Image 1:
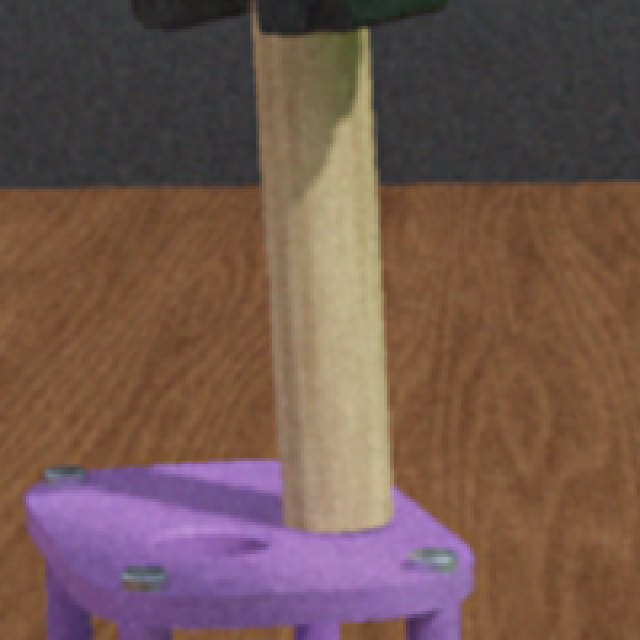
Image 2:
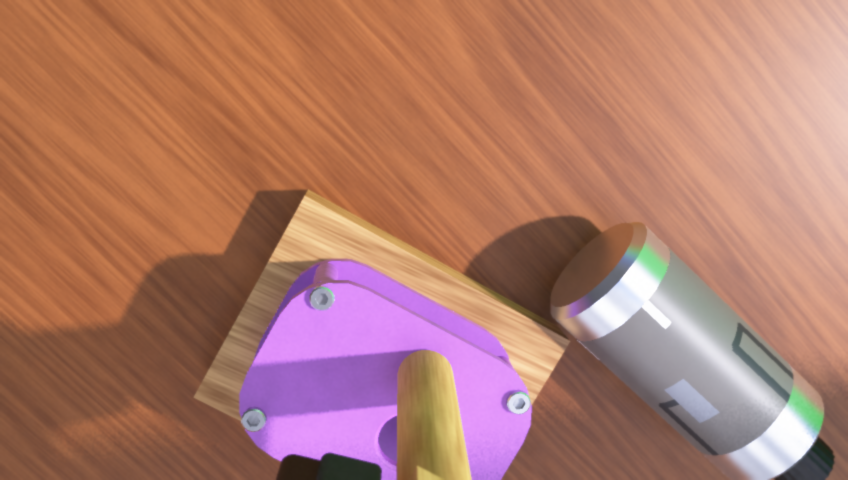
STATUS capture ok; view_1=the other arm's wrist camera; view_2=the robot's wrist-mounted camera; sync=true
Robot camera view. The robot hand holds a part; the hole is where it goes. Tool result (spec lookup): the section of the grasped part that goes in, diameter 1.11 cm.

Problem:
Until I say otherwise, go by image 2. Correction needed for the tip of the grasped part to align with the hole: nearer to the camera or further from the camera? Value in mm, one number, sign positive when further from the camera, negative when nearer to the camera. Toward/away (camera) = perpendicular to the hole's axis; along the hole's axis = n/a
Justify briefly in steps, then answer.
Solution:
Image 2: tip at (425, 376), hole at (406, 442)
Image 1: tip at (338, 519), hole at (211, 540)
Let g be the gap along the axis, d the offset away from image 2's camera, and s the offset to the right in image 2
s ≈ 5.9 mm
In image 2 it looks -12.1 mm out along the axis: 0.4 g + 0.92 d - 0.04 s = -12.1
In image 1 it looks 2.0 mm out along the axis: 0.97 g - 0.19 d - 0.15 s = 2.0
Solving: g = 0.4 mm, d = -13.1 mm
So: +13.1
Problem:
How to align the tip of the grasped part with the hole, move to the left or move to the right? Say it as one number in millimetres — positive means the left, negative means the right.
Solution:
+5.9
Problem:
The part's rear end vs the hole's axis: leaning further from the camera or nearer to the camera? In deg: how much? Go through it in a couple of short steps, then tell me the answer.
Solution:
If it were straight, the part would be seen about 19° from end-on
It's seen about 21° from end-on
Its rear end leans 21 - 19 = 2° further from the camera, so its tip points nearer to the camera
So: Further, 2°
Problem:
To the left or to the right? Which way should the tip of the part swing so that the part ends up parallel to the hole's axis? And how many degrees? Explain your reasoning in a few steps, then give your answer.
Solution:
Tip at (425, 376)
30 mm back along its center line: (430, 443)
If it were straight, that would be at (439, 436)
The difference has a component of 9.2 px to the left
At about 6.13 px/mm, that's 9.2 / 6.13 = 1.5 mm
Its rear end leans asin(1.5 / 30) = 3° that way, so its tip points to the right
So: Left, 3°
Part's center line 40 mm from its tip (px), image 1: (315, 122)
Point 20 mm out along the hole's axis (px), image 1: (209, 342)
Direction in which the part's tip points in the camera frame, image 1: [0.09, 0.97, 0.24]
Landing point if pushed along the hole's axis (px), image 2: (425, 375)
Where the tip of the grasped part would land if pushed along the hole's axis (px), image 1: (338, 523)
